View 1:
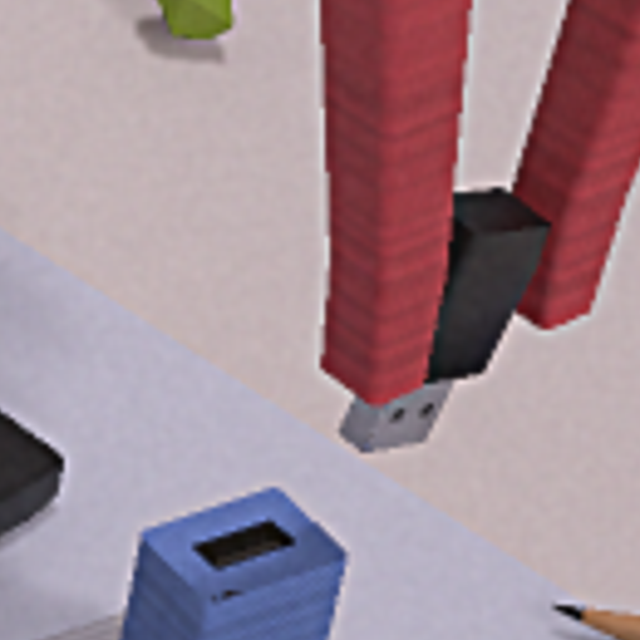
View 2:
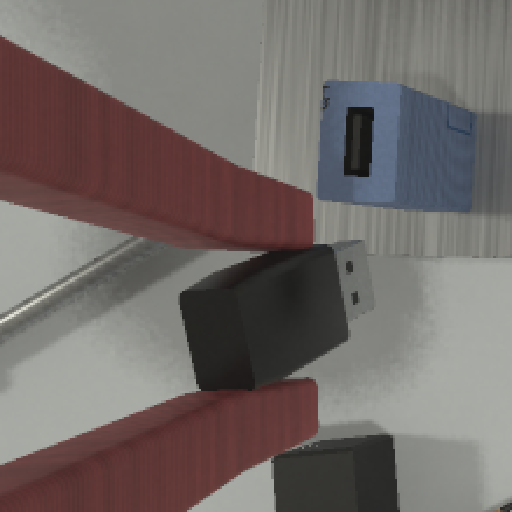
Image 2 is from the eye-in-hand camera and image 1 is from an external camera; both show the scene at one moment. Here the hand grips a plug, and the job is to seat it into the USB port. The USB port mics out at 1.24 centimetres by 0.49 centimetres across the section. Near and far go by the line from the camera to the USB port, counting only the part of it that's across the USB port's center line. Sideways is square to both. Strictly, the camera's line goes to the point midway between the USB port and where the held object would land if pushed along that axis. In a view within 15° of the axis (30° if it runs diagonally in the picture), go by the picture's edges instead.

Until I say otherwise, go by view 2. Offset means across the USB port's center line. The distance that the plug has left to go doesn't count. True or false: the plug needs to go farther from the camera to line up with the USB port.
True

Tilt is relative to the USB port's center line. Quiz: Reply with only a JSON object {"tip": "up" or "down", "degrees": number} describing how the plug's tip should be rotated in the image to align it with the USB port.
{"tip": "down", "degrees": 15}

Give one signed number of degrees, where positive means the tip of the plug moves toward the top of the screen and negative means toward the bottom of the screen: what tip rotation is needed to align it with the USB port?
-15

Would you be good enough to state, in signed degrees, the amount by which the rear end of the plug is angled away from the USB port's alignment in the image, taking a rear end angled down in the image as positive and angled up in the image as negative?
+15°

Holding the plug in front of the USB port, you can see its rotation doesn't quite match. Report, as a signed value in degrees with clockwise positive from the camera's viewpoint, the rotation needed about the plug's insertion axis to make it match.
+5 degrees

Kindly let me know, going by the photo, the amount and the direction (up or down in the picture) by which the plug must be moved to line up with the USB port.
Up, 22.9 mm
